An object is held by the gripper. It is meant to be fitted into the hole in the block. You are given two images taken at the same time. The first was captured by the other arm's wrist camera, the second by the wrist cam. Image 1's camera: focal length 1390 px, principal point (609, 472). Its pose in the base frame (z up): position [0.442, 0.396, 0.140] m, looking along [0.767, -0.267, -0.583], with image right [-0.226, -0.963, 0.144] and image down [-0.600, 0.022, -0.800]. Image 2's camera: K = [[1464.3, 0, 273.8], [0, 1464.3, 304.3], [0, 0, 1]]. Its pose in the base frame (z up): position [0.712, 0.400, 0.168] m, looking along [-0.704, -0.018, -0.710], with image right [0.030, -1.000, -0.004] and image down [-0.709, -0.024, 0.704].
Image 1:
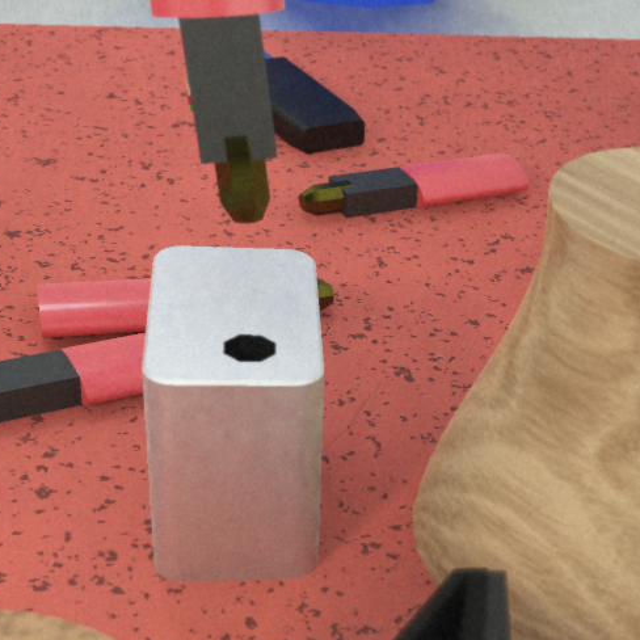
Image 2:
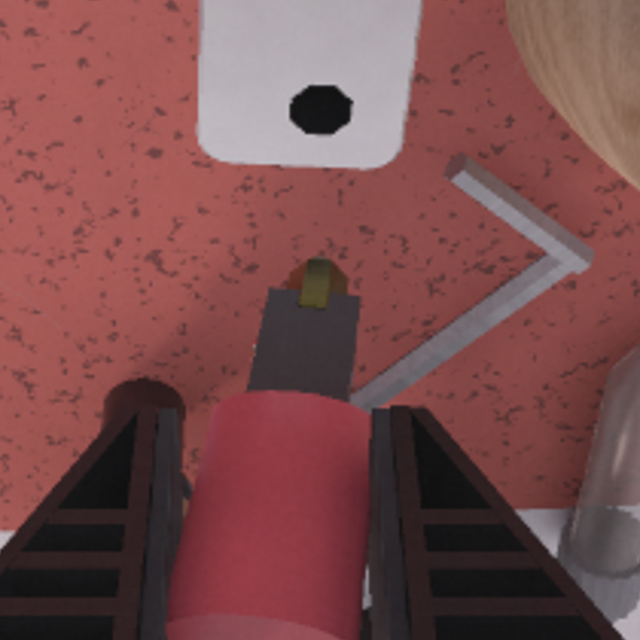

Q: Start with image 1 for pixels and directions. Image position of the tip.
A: (248, 219)

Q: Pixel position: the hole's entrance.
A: (249, 348)

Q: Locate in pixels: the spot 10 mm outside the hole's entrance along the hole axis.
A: (249, 284)

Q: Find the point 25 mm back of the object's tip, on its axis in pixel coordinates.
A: (219, 13)

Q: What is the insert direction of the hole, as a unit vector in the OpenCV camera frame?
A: [-0.14, 0.80, 0.58]

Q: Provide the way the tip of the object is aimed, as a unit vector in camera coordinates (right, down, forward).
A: [0.02, 0.89, 0.46]

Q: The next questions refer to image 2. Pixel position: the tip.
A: (321, 270)

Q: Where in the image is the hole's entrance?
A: (320, 110)

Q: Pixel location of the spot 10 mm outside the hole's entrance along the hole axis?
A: (322, 166)

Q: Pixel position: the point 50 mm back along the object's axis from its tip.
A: (260, 623)

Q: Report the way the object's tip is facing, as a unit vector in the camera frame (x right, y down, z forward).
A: [0.12, -0.56, 0.82]

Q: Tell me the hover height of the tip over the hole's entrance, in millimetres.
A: 22 mm

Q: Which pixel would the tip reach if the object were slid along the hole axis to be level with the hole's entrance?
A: (317, 140)

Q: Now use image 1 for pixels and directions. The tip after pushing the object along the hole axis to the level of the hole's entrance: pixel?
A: (249, 365)

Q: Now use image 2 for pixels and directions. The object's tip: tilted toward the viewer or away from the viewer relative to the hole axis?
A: Away

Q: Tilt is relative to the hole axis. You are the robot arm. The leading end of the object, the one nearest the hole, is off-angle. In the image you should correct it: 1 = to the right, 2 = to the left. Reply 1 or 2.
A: 2

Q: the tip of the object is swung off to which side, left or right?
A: right

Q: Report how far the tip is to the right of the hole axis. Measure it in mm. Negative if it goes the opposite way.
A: 0

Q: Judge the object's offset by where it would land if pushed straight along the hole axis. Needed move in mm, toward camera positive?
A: 4 mm

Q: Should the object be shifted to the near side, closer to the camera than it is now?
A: Yes
